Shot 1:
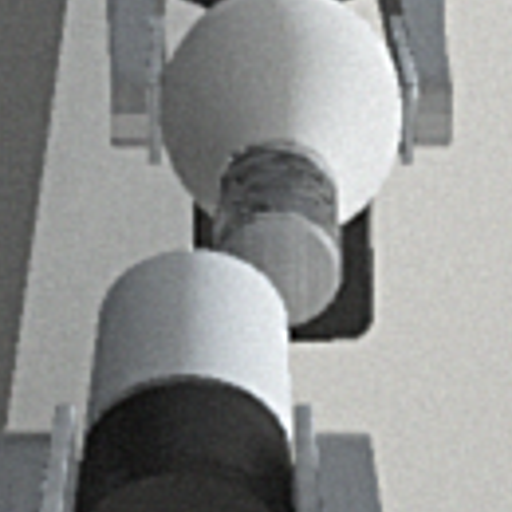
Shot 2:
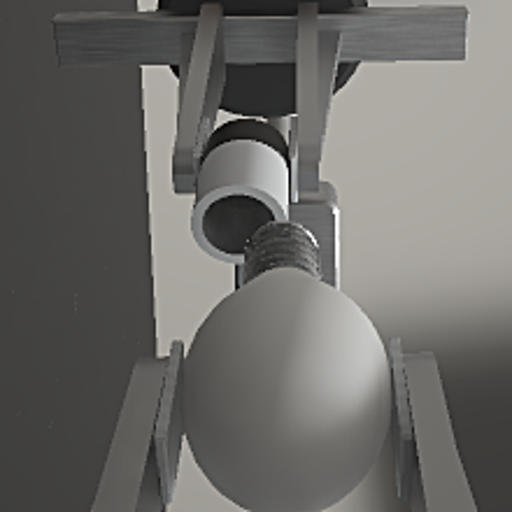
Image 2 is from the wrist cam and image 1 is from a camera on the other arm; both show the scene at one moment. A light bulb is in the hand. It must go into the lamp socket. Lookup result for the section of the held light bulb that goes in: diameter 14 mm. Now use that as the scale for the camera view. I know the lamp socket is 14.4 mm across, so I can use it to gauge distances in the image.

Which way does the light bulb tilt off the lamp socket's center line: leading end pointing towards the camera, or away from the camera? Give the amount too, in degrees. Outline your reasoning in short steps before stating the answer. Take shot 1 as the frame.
Leading end at (275, 273)
30 mm back along its center line: (280, 117)
If it were straight, that would be at (268, 97)
The difference has a component of 18.6 px away from the camera
At about 6.75 px/mm, that's 18.6 / 6.75 = 2.8 mm
Its tail end leans asin(2.8 / 30) = 5° that way, so its leading end points towards the camera
=> Towards, 5°
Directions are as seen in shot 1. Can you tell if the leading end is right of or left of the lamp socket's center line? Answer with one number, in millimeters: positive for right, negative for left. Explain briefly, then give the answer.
Leading end at (275, 273), lamp socket at (192, 326)
Gap along the axis ≈ 6.9 mm
Pushed straight in, it lands at (276, 324)
Its miss has a component of 84.9 px right
Scale that way ≈ 10.08 px/mm
Offset = 84.9 / 10.08 = 8.4 mm
=> 8.4
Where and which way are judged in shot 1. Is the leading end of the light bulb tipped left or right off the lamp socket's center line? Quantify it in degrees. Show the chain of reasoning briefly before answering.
Leading end at (275, 273)
30 mm back along its center line: (280, 117)
If it were straight, that would be at (268, 97)
The difference has a component of 12.0 px right
At about 7.94 px/mm, that's 12.0 / 7.94 = 1.5 mm
Its tail end leans asin(1.5 / 30) = 3° that way, so its leading end points left
=> Left, 3°
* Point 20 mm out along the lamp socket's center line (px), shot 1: (197, 190)
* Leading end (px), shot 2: (281, 251)
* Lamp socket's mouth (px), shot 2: (239, 225)
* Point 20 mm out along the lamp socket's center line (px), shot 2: (229, 305)
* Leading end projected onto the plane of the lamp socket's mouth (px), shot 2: (282, 226)
